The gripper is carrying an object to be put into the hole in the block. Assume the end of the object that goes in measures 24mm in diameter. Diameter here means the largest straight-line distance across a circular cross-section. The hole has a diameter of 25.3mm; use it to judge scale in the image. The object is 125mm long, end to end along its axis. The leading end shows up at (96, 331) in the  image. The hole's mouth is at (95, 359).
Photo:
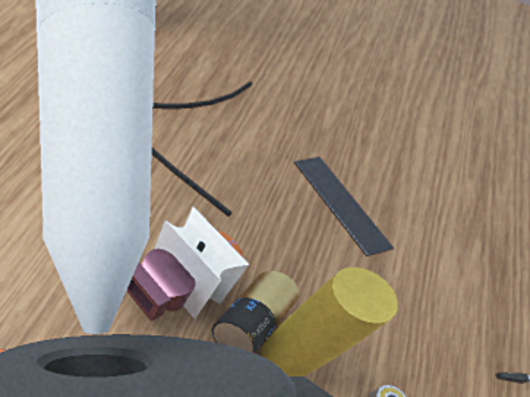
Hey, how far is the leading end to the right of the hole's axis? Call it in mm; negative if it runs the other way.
0.2
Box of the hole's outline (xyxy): [43, 348, 147, 374]
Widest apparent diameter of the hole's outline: 104 px
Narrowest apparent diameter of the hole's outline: 26 px
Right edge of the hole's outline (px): (147, 359)
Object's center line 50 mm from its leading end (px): (95, 100)
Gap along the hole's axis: 7.2 mm
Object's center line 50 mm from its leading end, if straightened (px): (95, 100)
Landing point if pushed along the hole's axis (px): (96, 360)
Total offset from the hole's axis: 0.3 mm
